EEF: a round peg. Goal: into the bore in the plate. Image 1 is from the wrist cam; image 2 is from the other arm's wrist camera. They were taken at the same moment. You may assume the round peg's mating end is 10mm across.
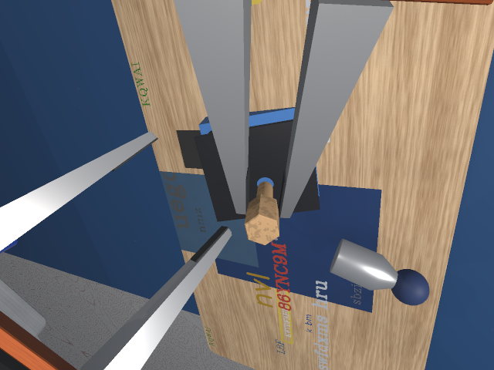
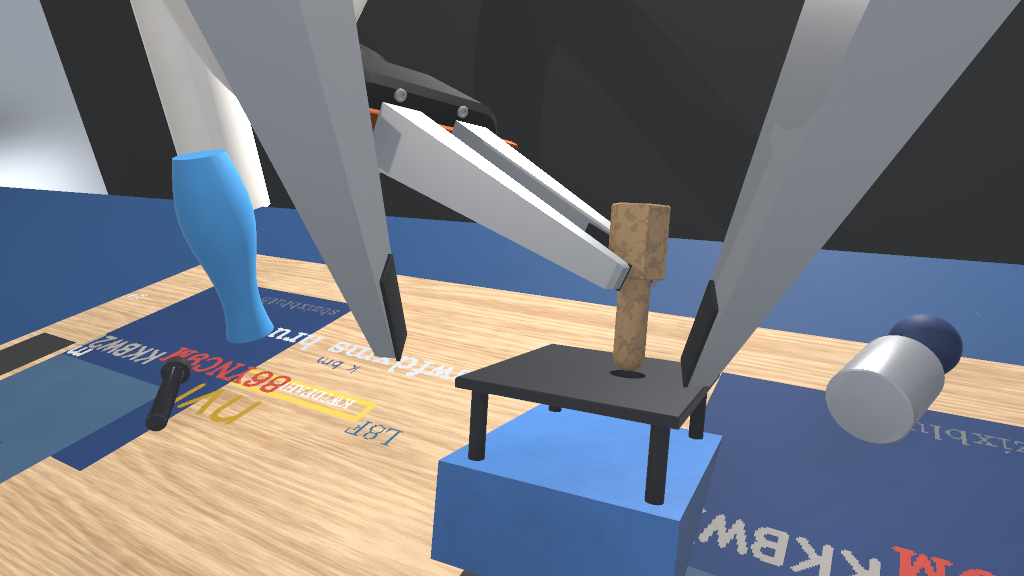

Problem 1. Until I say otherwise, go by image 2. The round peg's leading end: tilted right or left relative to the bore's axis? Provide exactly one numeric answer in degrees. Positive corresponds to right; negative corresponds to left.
0
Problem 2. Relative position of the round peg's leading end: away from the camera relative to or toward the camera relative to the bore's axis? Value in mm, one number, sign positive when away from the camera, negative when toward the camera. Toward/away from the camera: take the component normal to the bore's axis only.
0.2
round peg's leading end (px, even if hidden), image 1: (265, 185)
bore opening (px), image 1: (265, 185)
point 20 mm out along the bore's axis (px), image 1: (264, 199)
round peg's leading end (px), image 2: (627, 370)
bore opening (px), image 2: (627, 374)
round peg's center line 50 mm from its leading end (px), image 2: (640, 212)
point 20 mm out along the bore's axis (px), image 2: (632, 311)
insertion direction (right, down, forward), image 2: [-0.06, 0.99, 0.09]
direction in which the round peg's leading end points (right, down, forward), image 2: [-0.06, 0.99, 0.09]
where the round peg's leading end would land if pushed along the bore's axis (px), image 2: (627, 374)
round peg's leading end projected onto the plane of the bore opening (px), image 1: (265, 185)
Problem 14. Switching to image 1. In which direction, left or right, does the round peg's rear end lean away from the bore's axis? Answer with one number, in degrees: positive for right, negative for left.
0
